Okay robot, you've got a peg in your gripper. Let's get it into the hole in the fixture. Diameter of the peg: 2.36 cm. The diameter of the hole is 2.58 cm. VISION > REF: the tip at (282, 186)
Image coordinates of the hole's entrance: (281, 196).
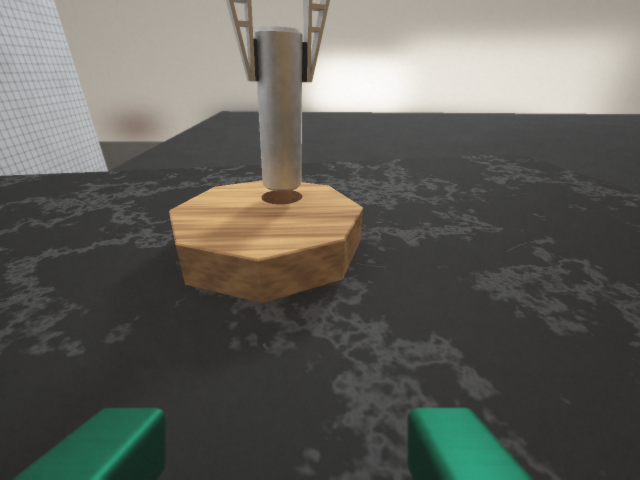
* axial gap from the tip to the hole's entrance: 8 mm
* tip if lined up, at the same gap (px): (281, 185)
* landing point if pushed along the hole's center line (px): (282, 197)
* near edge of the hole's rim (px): (282, 204)
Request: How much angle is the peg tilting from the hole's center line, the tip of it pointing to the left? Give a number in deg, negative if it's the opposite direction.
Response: 1.4
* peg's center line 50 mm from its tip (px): (280, 96)
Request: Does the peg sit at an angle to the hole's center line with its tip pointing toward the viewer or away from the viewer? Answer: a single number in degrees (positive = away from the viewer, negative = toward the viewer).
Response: 0.2
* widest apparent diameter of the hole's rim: 41 px
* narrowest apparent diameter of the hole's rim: 15 px
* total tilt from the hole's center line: 1.4°
